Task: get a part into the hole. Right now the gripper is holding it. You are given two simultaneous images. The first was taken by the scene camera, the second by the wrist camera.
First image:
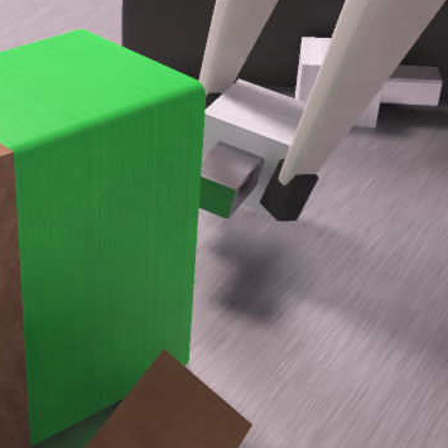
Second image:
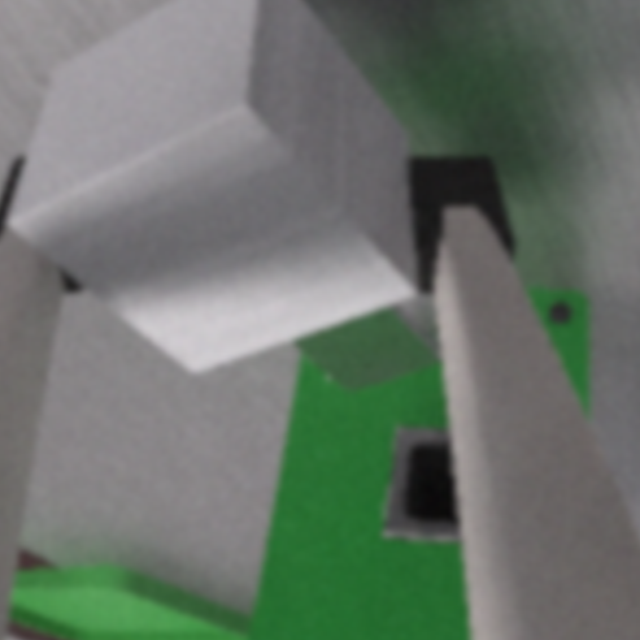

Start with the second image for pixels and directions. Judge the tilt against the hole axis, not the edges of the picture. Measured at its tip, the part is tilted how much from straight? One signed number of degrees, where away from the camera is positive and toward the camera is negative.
-7°
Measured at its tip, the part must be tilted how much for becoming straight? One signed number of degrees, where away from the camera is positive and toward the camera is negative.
+7°
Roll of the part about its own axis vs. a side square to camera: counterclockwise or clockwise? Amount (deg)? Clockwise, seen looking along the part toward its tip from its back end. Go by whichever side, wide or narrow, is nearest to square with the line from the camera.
Clockwise, 34 degrees
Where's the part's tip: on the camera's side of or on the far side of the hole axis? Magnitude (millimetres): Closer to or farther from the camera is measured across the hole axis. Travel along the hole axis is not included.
Far side, 9.5 mm
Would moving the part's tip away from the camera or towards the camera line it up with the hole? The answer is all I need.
Towards
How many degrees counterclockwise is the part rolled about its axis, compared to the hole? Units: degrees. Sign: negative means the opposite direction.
9
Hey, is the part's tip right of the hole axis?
No
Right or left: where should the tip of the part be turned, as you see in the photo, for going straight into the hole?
left
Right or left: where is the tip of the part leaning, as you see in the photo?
right
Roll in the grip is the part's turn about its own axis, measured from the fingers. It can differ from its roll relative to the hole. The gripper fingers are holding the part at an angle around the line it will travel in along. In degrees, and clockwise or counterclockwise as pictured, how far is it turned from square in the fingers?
3 degrees, clockwise
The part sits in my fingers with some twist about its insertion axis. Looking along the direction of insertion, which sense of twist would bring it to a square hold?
Counterclockwise
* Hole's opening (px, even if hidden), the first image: [150, 220]
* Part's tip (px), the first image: [208, 195]
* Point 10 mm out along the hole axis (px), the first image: [177, 208]
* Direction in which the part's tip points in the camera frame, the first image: [-0.51, 0.47, -0.72]
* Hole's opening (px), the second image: [464, 483]
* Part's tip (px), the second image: [395, 345]
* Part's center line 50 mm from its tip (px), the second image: [170, 118]
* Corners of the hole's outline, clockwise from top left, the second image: [412, 442], [522, 448], [517, 525], [403, 517]
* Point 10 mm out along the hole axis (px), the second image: [462, 459]
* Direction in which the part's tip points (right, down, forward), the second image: [0.55, 0.58, 0.60]
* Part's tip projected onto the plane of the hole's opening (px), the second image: [410, 437]
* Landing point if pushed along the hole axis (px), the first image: [128, 229]
